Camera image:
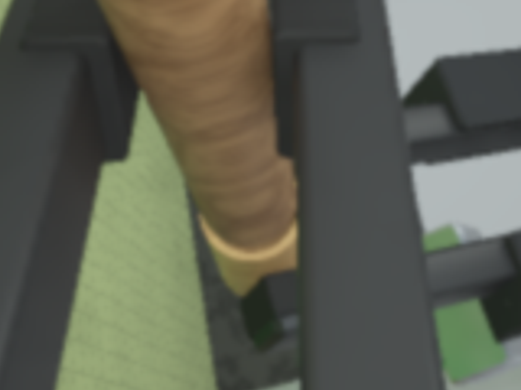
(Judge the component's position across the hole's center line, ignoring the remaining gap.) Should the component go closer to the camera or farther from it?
Farther

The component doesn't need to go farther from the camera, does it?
Yes, it does.

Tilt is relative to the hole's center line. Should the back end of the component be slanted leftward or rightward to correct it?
It should be slanted rightward.
